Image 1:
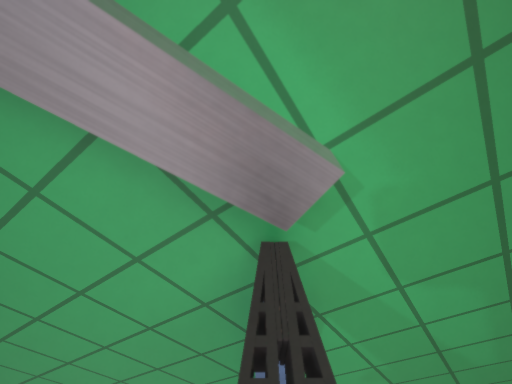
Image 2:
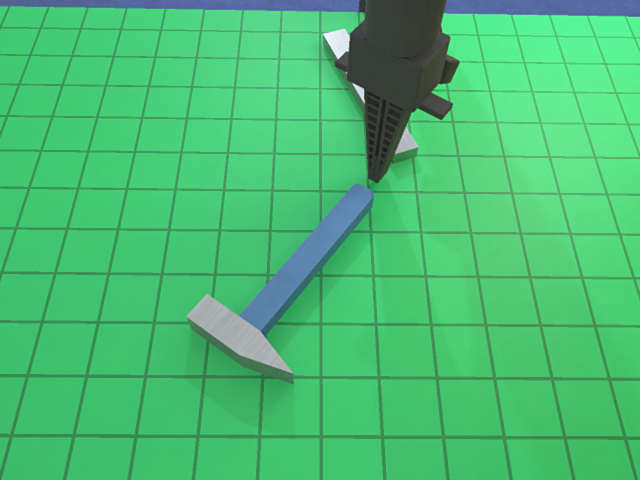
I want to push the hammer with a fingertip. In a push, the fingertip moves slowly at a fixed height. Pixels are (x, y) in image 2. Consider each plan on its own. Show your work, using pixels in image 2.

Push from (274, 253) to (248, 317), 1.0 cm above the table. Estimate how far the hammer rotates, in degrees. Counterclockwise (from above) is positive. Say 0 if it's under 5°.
Center of mass: (244, 328)
Looking along the push, its line passes 0.1 cm right of the center of mass.
The fingertip meets that side 71° from head-on, so it slides along it, and the force ends up left of the center of mass.
That turns it clockwise.
Answer: -12

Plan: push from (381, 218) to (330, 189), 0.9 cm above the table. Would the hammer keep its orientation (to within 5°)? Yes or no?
Center of mass: (244, 328)
Looking along the push, its line passes 16.3 cm right of the center of mass.
Pushing on the right turns it counterclockwise.
Answer: No

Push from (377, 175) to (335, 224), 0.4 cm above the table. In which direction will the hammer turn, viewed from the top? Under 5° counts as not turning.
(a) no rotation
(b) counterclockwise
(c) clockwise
Center of mass: (244, 328)
Looking along the push, its line passes 0.1 cm right of the center of mass.
That leaves almost no lever to turn it.
Answer: a

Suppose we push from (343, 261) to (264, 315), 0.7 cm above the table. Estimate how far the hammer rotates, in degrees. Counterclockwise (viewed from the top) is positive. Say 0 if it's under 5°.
Center of mass: (244, 328)
Looking along the push, its line passes 0.2 cm right of the center of mass.
The fingertip meets that side 74° from head-on, so it slides along it, and the force ends up right of the center of mass.
That turns it counterclockwise.
Answer: 23

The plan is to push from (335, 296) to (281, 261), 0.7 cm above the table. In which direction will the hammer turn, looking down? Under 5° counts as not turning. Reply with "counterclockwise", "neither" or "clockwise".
Center of mass: (244, 328)
Looking along the push, its line passes 7.1 cm right of the center of mass.
Pushing on the right turns it counterclockwise.
Answer: counterclockwise

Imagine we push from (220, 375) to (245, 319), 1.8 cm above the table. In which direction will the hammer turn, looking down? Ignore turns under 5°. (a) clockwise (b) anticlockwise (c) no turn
Center of mass: (244, 328)
The line of the push goes through the center of mass.
That leaves almost no lever to turn it.
Answer: c
